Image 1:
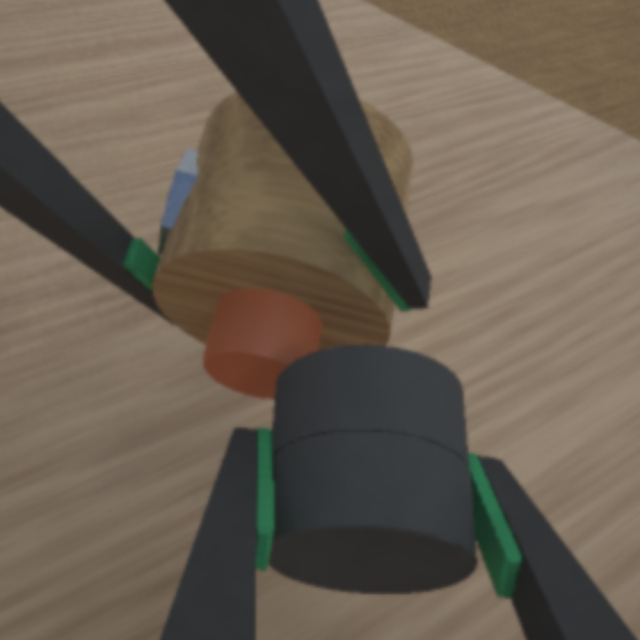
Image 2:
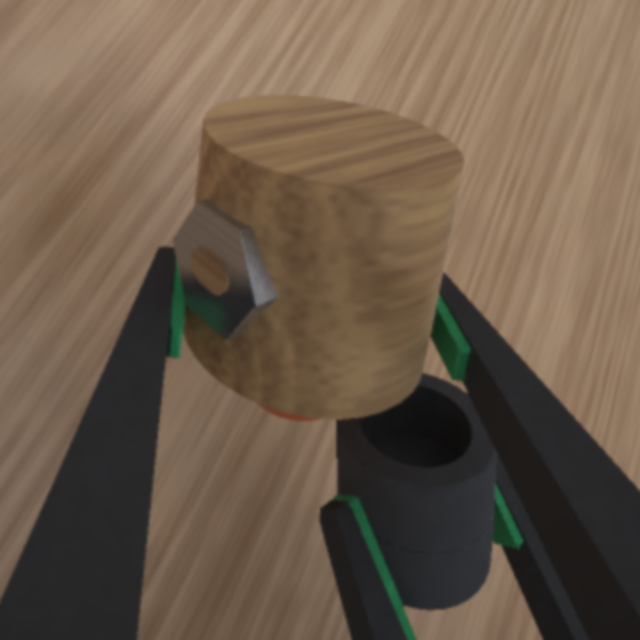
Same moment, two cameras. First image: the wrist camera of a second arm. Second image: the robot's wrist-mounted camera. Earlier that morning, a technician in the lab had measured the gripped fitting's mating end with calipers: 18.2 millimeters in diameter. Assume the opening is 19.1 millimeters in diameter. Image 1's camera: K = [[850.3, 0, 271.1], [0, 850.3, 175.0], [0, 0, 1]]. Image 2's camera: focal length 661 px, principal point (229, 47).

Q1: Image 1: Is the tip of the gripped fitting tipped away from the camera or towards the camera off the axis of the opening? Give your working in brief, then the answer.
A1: Tip at (255, 376)
30 mm back along its center line: (290, 225)
If it were straight, that would be at (268, 230)
The difference has a component of 7.4 px towards the camera
At about 3.31 px/mm, that's 7.4 / 3.31 = 2.2 mm
Its back end leans asin(2.2 / 30) = 4° that way, so its tip points away from the camera
=> away

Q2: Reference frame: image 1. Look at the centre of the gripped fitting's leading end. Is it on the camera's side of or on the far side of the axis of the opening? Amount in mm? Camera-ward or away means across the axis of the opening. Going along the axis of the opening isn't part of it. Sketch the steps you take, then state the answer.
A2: Image 1: tip at (255, 376), opening at (368, 390)
Image 2: tip at (292, 383), opening at (414, 422)
Let g be the gap along the axis, d the offset away from image 1's camera, and s the offset to the right in image 1
s ≈ -17.4 mm
In image 1 it looks 1.7 mm out along the axis: 0.89 g - 0.45 d - 0.03 s = 1.7
In image 2 it looks 2.7 mm out along the axis: 0.75 g + 0.46 d + 0.47 s = 2.7
Solving: g = 7.3 mm, d = 11.8 mm
=> 11.8 mm to the far side
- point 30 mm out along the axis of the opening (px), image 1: (367, 227)
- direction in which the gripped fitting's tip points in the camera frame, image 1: [-0.20, 0.79, -0.58]
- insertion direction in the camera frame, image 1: [-0.07, 0.75, -0.66]
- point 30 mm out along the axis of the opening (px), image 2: (417, 267)
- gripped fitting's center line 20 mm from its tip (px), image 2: (308, 281)
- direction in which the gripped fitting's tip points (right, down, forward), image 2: [-0.11, 0.97, 0.21]
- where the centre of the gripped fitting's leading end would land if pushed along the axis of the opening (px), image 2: (293, 419)
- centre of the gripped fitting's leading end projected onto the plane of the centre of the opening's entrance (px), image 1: (251, 418)
